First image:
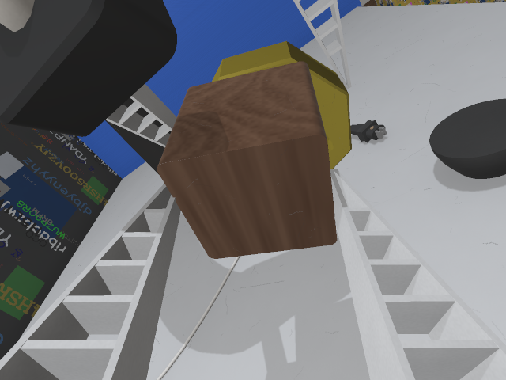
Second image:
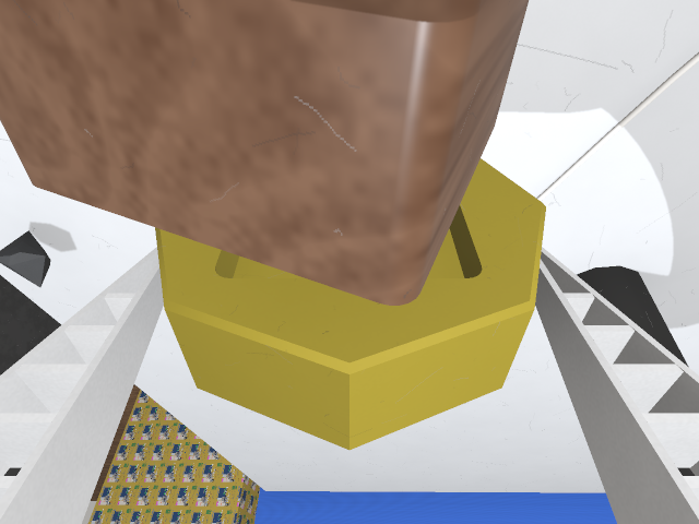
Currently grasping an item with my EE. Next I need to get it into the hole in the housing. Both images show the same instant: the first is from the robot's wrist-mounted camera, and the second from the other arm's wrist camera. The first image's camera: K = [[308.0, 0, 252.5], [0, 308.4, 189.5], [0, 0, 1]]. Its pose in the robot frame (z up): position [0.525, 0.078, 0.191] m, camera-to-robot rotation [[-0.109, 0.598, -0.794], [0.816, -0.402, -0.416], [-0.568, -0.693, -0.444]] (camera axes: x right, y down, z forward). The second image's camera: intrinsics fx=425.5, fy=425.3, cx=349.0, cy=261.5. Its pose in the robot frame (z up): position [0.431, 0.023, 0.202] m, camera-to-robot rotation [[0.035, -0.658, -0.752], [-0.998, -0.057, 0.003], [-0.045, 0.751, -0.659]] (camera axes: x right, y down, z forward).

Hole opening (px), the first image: (273, 141)
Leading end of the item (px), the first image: (258, 127)
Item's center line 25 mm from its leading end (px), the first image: (257, 161)
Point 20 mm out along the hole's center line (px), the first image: (275, 161)
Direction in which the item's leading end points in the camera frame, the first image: [0.03, -0.69, 0.72]
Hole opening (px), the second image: (348, 203)
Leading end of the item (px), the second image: (299, 146)
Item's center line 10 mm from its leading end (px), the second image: (296, 78)
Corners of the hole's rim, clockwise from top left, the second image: (256, 152), (441, 152), (486, 278), (210, 278)
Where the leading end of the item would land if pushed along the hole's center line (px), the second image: (309, 275)
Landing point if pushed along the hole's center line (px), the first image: (257, 101)

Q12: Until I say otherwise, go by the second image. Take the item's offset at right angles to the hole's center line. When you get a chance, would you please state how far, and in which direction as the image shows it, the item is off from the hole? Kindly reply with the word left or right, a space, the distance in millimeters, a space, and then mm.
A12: left 8.9 mm

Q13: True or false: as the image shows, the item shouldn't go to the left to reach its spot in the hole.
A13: True

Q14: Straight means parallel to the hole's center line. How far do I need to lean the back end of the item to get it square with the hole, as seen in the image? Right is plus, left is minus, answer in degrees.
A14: -2°

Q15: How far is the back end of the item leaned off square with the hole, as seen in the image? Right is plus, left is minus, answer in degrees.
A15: 2°

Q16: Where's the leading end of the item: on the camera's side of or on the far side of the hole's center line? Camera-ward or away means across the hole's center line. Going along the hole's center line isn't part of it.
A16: Camera's side

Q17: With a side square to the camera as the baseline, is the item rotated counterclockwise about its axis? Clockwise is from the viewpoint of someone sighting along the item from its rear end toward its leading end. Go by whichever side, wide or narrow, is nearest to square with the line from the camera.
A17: No

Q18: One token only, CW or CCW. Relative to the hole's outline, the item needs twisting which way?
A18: CCW

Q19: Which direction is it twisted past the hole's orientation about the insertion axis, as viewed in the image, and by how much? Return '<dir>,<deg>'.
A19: clockwise,24

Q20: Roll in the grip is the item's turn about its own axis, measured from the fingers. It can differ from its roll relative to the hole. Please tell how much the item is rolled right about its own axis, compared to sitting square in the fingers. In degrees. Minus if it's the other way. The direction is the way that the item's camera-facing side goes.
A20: 13

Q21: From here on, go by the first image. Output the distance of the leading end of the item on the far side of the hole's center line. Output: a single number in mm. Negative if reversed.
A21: -25.9

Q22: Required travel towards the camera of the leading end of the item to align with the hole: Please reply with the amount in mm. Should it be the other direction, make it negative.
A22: -25.9
